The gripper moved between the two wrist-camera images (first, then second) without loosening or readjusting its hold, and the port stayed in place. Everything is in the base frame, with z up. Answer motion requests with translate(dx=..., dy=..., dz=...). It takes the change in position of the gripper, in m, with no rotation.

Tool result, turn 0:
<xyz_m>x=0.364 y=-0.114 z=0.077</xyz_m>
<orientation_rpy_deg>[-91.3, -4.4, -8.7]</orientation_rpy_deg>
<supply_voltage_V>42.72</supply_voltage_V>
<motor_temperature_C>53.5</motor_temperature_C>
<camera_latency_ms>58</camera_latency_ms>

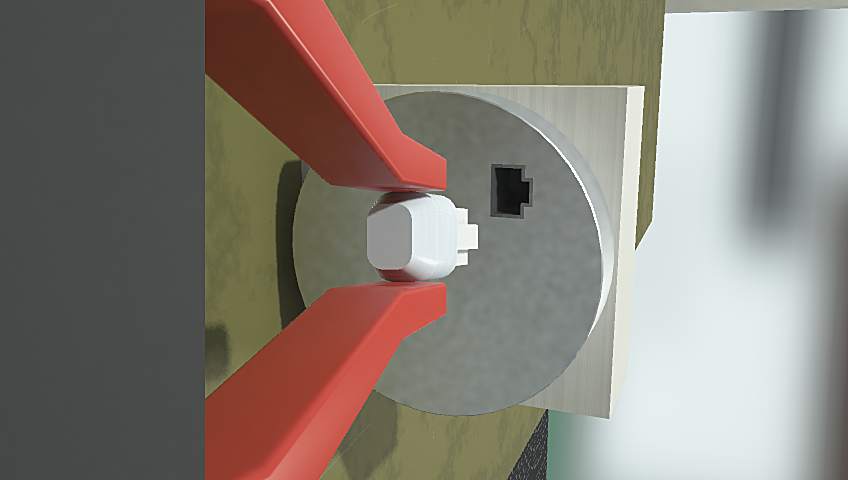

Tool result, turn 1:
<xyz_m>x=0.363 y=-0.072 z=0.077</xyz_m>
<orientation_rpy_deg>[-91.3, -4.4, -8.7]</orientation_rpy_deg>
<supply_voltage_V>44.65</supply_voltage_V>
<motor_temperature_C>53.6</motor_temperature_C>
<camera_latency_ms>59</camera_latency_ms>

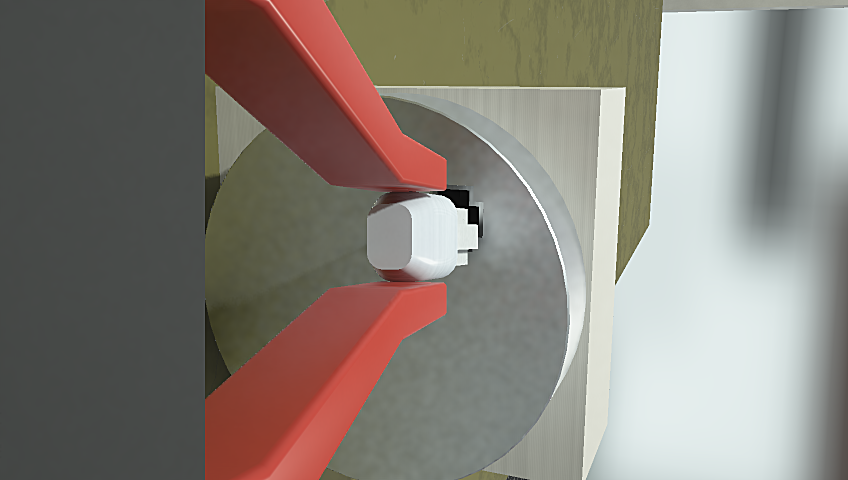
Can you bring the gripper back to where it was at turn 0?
translate(dx=0.001, dy=-0.042, dz=0.000)
